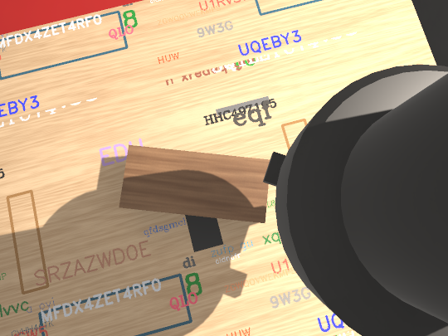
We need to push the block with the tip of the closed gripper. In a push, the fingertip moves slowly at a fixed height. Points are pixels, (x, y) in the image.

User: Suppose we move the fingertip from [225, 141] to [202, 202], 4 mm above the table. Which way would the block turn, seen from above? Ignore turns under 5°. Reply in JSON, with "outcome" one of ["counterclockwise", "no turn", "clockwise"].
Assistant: {"outcome": "clockwise"}
